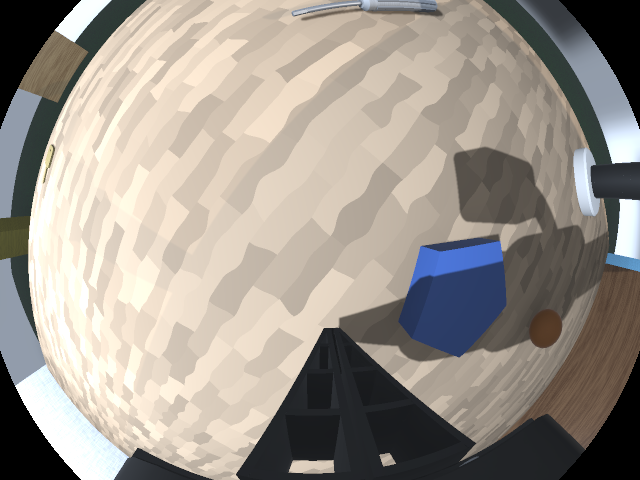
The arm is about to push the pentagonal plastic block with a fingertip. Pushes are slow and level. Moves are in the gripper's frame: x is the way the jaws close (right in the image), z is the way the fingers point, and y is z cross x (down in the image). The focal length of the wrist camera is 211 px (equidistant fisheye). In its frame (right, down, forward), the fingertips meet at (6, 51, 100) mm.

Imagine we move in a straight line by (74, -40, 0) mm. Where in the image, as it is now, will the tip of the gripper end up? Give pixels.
(463, 261)

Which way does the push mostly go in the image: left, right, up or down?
right

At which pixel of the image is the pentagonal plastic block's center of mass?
(459, 296)

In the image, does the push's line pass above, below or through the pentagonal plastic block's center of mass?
Above it

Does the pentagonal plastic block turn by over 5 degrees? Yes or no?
Yes

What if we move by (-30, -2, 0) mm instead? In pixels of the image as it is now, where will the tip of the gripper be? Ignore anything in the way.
(273, 336)

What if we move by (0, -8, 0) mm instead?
(332, 327)
